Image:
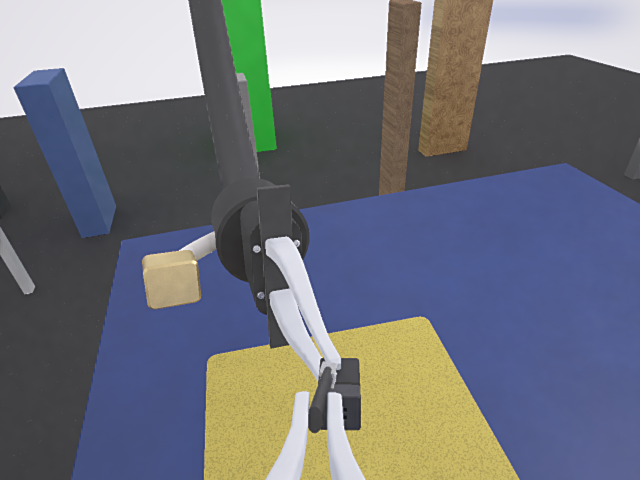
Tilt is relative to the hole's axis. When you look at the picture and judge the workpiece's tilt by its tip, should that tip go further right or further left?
The tip should go further left.
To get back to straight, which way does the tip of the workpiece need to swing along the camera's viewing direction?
Toward the camera
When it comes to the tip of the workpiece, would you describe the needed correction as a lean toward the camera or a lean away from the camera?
Toward
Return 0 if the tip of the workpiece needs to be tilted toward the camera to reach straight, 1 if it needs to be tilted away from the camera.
0
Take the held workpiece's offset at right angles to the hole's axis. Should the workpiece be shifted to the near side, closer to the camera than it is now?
No
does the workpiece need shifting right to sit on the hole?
yes
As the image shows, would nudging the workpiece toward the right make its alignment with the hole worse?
No
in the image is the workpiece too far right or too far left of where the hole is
too far left
